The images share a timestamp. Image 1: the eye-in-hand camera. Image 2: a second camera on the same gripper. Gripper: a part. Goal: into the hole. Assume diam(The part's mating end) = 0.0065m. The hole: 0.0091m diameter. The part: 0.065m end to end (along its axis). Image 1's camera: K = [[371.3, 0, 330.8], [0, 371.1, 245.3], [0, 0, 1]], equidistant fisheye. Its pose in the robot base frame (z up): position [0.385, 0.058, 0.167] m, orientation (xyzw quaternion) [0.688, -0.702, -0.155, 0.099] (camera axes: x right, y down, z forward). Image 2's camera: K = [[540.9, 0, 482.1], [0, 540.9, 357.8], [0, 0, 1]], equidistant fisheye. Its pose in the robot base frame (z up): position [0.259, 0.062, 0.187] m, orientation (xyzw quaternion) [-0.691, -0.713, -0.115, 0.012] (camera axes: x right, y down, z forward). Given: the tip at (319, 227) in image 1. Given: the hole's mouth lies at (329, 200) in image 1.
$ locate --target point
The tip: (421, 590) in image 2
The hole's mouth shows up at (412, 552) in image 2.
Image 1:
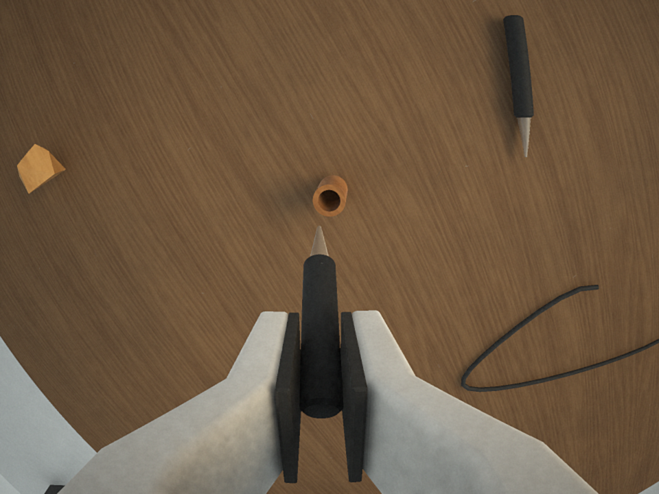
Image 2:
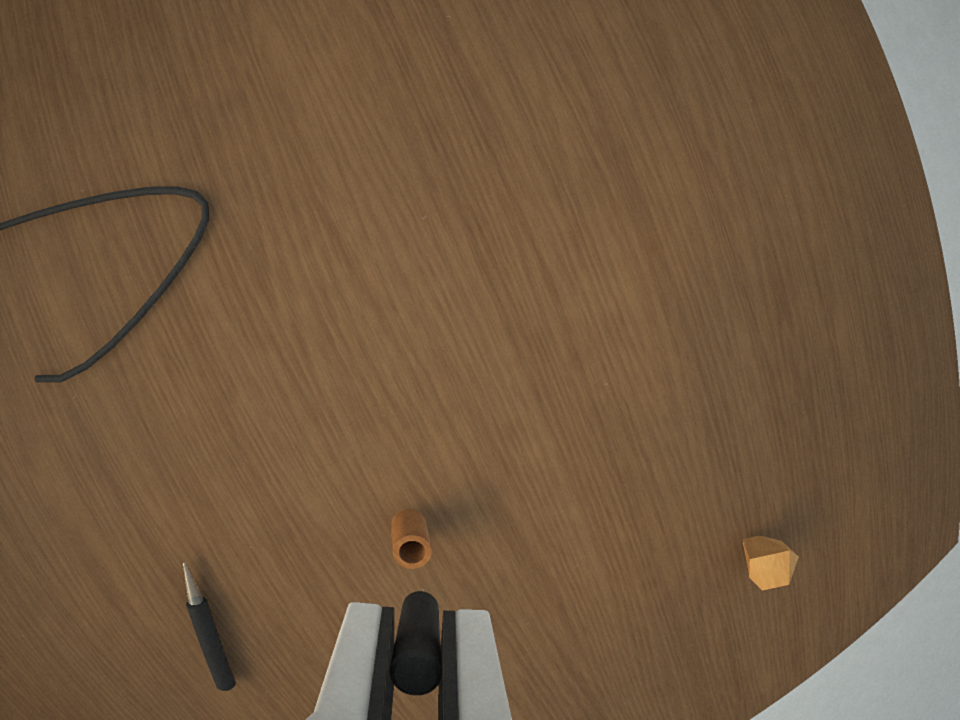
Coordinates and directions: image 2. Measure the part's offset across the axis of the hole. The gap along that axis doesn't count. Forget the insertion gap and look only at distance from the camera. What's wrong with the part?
Too close to the camera.
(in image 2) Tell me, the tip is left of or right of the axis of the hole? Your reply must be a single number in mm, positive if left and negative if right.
-1
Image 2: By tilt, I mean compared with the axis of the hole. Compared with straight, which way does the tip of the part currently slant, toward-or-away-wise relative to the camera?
Away from the camera
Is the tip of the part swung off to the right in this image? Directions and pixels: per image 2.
Yes.
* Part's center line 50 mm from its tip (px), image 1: (320, 353)
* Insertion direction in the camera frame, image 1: [0.08, -0.35, 0.93]
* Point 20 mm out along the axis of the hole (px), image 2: (415, 582)
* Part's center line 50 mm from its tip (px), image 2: (417, 647)
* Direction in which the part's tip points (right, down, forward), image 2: [-0.09, 0.18, 0.98]
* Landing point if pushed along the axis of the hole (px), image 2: (415, 546)
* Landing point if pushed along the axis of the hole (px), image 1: (326, 206)
